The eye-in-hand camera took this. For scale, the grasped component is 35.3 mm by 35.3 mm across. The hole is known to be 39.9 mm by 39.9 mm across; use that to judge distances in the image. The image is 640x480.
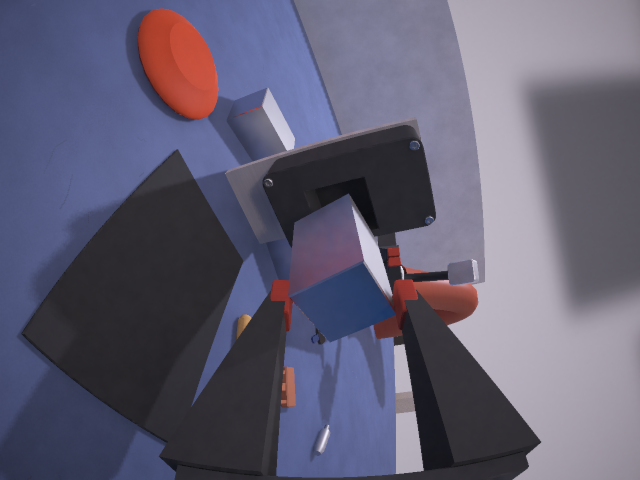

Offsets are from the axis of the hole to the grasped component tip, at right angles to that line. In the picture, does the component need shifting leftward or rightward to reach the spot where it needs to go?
It needs shifting rightward.
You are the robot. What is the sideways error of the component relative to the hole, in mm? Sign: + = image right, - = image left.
-2.0 mm
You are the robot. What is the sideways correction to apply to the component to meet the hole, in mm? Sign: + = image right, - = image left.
+2.0 mm
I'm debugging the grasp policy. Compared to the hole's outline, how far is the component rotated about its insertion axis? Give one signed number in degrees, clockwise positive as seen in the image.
-12°
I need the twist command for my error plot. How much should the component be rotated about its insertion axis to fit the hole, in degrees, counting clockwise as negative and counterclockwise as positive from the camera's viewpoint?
-12°
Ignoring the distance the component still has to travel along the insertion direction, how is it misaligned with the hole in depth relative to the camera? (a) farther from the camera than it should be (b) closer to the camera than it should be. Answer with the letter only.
b
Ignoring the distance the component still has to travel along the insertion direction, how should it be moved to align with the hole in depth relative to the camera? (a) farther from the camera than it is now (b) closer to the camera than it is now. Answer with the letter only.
a
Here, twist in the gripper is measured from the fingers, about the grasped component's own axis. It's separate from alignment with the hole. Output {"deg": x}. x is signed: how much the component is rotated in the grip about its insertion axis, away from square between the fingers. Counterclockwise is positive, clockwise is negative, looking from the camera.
{"deg": 30}
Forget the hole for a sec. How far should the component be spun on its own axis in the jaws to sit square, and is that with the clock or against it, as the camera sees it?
30 degrees with the clock
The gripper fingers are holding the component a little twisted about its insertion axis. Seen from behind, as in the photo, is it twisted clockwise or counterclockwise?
Counterclockwise
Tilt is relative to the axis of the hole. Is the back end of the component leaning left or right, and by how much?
Right, 8°
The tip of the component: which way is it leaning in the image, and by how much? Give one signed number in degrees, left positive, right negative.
8°
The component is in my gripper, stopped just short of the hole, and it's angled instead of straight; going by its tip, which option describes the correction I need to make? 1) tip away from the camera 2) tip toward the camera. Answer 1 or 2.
2
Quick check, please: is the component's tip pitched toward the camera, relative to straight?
No
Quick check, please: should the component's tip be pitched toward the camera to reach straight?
Yes
